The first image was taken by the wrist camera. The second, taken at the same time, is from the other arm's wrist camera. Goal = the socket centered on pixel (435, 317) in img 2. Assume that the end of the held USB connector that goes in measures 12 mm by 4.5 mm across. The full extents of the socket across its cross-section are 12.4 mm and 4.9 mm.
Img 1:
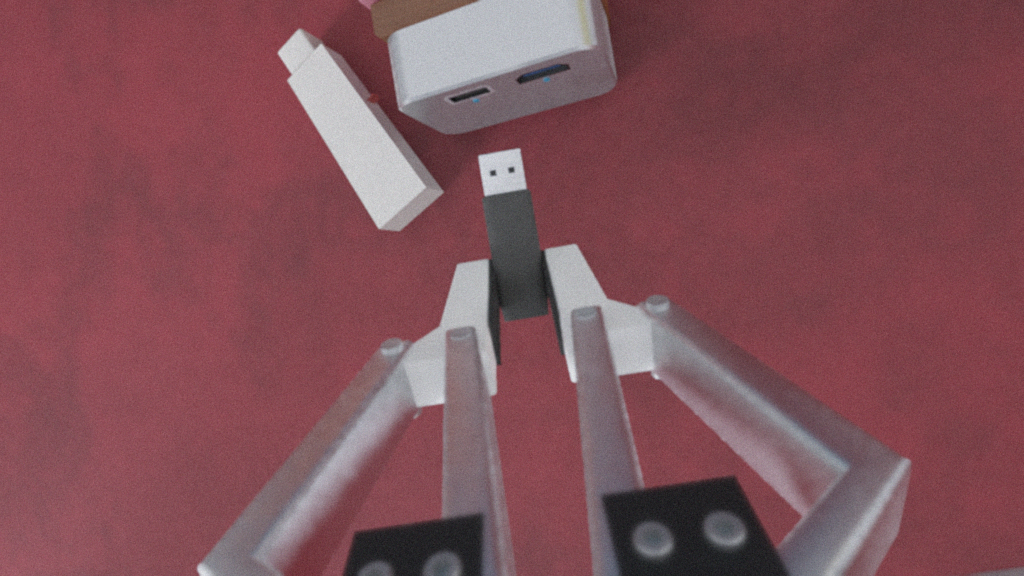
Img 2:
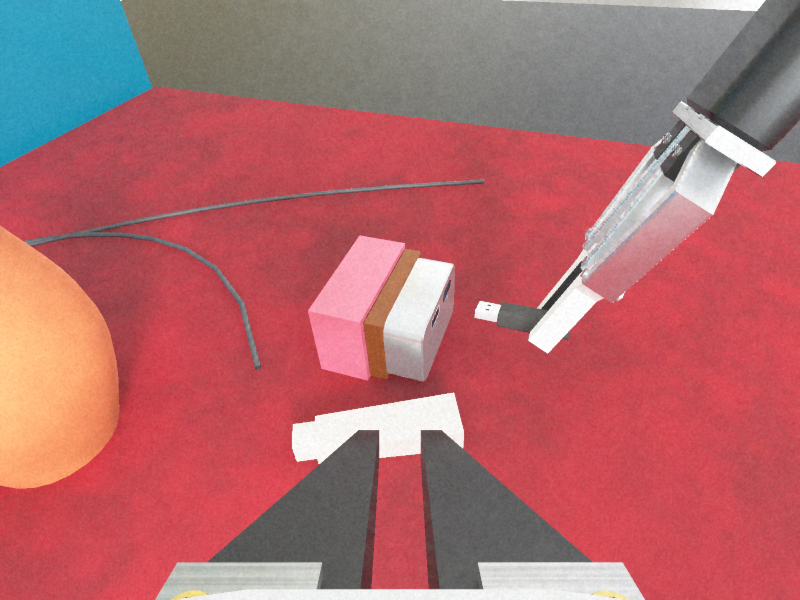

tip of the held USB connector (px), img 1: (499, 153)
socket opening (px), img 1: (469, 95)
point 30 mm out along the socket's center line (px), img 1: (485, 193)
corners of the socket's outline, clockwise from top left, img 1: (447, 98), (485, 86), (491, 91), (454, 102)
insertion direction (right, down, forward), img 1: [-0.16, -0.99, 0.00]
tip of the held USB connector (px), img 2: (477, 309)
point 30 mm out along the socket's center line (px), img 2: (490, 328)
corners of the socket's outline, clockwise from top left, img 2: (438, 306), (438, 312), (432, 328), (432, 321)
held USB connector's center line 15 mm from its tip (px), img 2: (505, 314)
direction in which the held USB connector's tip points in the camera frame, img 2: [-0.94, -0.19, 0.28]
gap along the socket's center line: 20.6 mm
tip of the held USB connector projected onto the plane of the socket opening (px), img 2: (439, 301)
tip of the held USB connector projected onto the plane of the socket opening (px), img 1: (487, 83)
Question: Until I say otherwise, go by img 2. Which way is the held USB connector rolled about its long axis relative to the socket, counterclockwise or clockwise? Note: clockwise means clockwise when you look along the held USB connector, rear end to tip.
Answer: clockwise
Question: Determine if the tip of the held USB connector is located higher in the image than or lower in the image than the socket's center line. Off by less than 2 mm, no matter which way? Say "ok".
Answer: higher
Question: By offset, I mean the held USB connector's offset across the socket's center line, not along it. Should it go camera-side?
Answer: Yes.
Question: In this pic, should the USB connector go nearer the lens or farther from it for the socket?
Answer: Nearer
